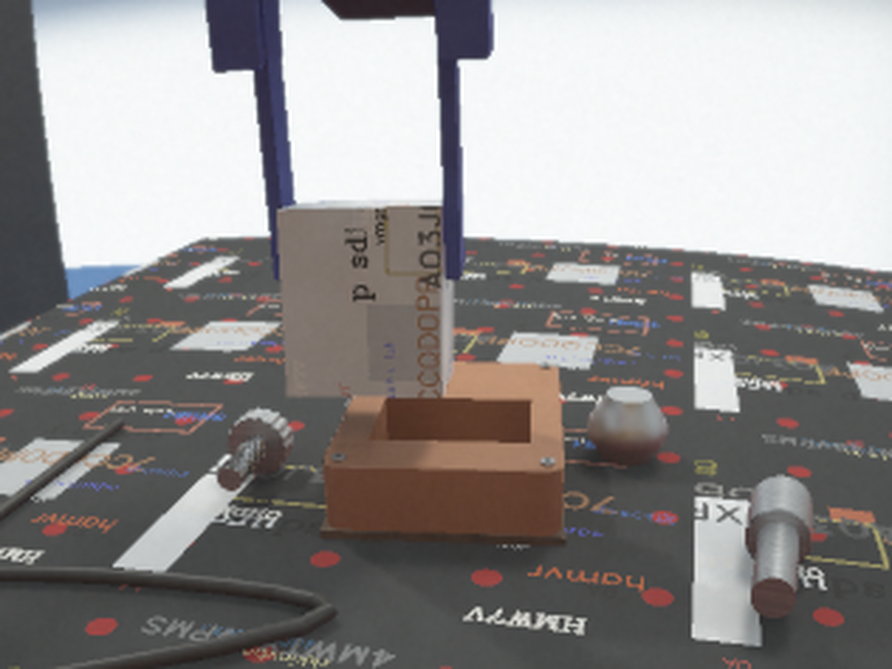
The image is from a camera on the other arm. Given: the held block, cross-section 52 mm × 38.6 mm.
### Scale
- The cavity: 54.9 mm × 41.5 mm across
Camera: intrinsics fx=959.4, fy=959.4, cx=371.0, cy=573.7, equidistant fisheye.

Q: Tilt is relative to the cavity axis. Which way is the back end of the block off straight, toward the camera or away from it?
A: Away from the camera, by 5°.
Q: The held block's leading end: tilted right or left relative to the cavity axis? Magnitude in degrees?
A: 1° left
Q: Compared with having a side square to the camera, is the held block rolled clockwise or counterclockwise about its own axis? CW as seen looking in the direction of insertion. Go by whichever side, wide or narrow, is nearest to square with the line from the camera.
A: clockwise
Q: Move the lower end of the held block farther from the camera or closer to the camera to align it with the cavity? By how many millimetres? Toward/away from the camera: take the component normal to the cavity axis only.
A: Unclear from this view: probably between 8.0 mm closer and 4.0 mm farther. A closer look or another angle would help.
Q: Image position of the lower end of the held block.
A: (373, 382)
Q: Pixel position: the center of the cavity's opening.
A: (453, 418)
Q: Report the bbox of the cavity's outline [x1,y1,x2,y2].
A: [368, 397, 531, 443]
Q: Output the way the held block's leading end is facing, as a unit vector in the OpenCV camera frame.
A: [0.03, 0.90, 0.44]
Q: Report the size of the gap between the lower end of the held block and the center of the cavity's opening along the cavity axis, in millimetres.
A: 15.4
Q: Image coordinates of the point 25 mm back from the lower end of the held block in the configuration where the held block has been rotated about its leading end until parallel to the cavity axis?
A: (369, 313)
